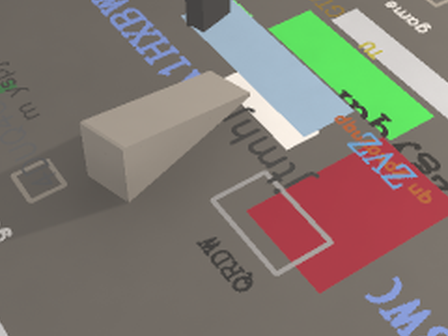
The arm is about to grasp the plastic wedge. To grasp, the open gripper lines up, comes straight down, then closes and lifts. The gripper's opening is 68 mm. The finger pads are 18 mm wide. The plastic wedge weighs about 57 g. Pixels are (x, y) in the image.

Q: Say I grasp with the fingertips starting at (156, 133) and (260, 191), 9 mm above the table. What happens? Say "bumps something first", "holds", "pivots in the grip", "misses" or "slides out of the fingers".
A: bumps something first
